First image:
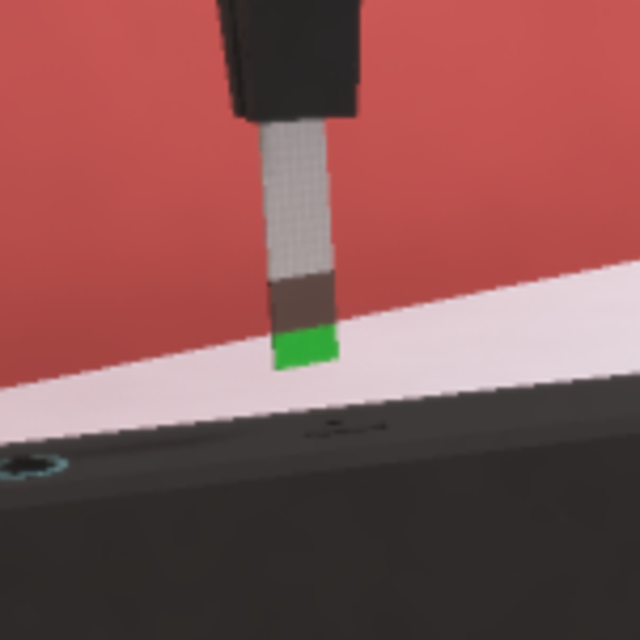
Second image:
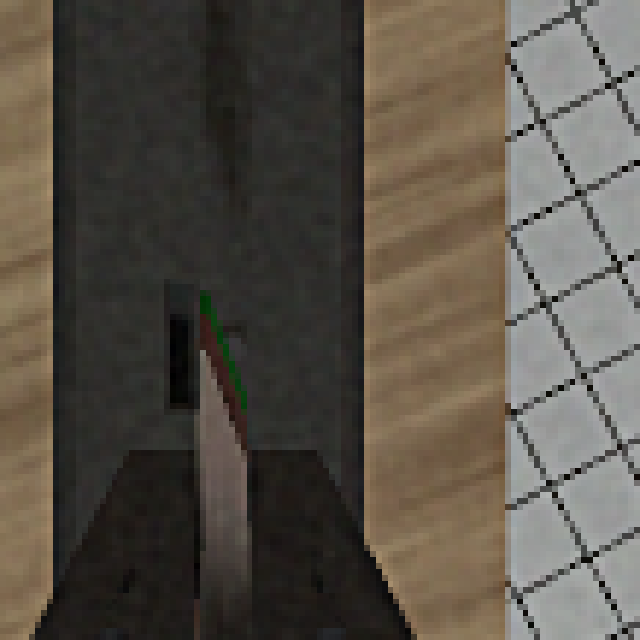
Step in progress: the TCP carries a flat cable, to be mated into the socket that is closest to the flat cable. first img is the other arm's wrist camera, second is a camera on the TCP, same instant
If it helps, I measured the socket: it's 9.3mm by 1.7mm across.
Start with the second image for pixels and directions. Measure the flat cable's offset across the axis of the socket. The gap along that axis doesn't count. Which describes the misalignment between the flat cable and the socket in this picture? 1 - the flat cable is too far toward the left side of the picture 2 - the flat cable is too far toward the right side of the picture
2

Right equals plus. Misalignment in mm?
3.2 mm

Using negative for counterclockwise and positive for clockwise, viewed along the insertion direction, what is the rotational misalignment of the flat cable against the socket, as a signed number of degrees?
-20°

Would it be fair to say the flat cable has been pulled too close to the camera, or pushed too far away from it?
pulled

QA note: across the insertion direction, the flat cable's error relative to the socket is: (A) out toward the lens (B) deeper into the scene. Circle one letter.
A

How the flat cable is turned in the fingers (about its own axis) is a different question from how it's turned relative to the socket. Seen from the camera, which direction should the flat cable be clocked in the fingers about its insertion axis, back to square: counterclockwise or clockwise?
clockwise

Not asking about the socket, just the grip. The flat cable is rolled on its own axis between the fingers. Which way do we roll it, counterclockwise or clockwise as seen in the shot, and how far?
Clockwise, 20°

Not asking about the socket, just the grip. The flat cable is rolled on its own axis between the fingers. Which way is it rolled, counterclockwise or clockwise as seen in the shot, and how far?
Counterclockwise, 20°
